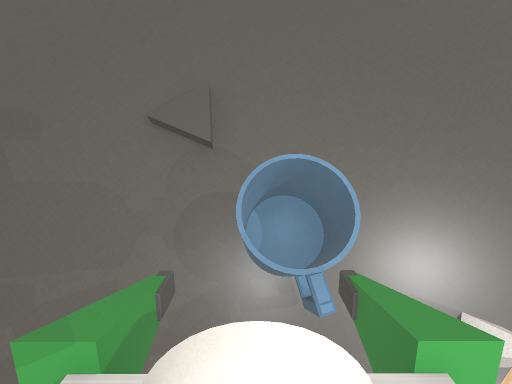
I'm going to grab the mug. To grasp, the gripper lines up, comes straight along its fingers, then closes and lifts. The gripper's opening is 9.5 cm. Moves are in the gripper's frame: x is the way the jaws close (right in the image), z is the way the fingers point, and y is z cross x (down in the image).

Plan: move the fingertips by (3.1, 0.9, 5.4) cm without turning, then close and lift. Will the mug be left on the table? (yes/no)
no
